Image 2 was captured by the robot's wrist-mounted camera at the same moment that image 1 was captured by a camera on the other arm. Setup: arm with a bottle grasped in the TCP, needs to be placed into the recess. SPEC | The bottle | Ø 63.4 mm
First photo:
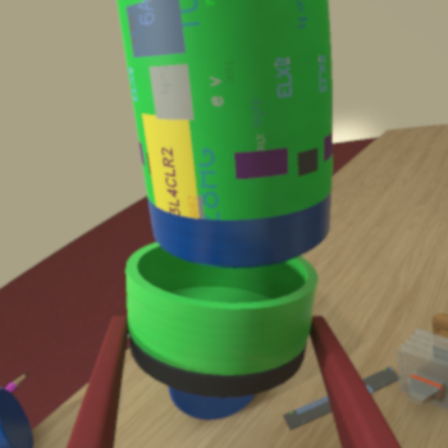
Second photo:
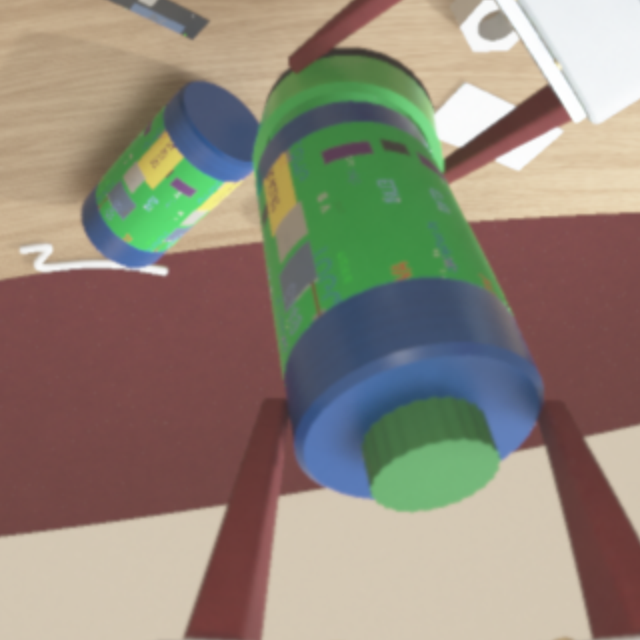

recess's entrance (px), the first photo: [222, 264]
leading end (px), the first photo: [241, 226]
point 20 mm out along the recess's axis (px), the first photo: [225, 213]
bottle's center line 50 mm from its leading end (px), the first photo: [231, 87]
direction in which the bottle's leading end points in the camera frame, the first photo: [0.12, 0.81, 0.57]
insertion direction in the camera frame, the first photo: [-0.01, 0.89, 0.46]
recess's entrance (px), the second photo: [347, 167]
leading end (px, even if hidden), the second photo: [343, 176]
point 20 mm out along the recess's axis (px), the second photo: [347, 196]
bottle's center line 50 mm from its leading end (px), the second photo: [372, 266]
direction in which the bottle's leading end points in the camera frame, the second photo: [-0.16, -0.76, 0.63]
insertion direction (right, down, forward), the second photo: [0.04, -0.76, 0.64]
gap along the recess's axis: 16 mm
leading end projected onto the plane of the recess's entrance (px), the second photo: [344, 153]
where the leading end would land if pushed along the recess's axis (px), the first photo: [238, 268]

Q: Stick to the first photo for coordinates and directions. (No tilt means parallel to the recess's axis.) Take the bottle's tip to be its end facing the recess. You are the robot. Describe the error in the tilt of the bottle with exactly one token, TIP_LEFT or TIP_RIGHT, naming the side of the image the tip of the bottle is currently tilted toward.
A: TIP_RIGHT

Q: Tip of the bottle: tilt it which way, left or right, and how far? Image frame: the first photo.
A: 6° to the left

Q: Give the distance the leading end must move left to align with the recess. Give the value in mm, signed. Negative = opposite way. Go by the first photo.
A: 6

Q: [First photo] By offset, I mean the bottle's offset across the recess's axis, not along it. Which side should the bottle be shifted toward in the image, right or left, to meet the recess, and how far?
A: Left, 6 mm

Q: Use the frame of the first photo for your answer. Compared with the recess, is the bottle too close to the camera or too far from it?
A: Too close

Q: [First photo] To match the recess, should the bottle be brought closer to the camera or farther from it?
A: Farther

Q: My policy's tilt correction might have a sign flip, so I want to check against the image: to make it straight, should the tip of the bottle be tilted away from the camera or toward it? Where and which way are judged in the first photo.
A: The tip should be tilted toward the camera.
